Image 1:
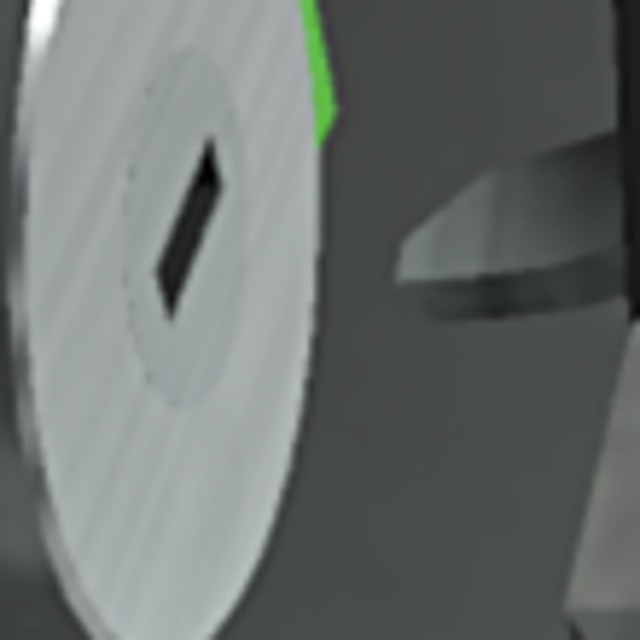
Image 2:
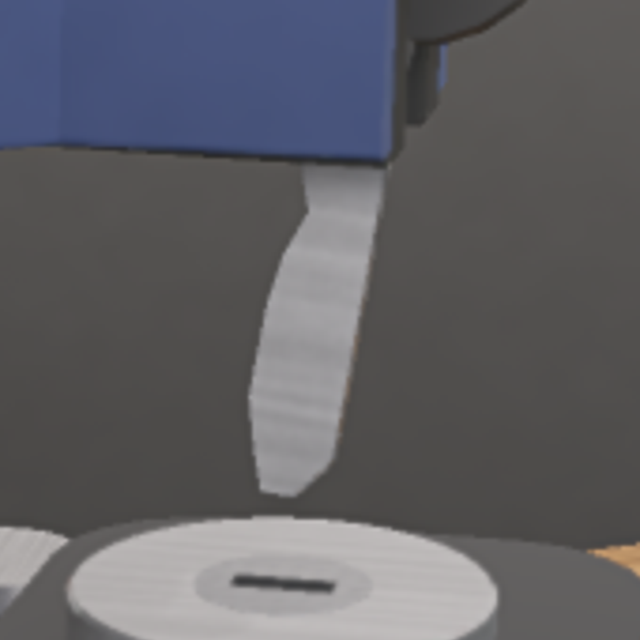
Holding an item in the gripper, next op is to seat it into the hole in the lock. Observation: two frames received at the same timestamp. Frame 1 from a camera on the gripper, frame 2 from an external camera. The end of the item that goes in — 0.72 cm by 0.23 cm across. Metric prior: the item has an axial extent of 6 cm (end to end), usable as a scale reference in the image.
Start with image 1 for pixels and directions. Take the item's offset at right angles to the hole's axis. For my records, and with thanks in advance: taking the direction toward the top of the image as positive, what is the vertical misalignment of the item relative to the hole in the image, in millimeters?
-2.1 mm
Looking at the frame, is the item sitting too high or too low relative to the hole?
Too low
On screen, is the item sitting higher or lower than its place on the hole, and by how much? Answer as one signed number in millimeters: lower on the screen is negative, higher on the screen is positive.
-2.1 mm
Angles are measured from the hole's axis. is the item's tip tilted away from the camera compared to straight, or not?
yes
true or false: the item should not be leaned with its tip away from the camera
true
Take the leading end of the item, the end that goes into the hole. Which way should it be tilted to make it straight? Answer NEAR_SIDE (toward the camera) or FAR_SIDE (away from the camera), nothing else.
NEAR_SIDE
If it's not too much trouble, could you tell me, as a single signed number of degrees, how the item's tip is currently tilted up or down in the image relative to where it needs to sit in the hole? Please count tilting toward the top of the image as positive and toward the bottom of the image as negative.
-17°
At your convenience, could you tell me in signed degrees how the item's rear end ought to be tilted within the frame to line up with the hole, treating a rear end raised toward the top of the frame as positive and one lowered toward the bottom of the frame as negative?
-17°
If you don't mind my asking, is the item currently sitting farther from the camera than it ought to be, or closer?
farther
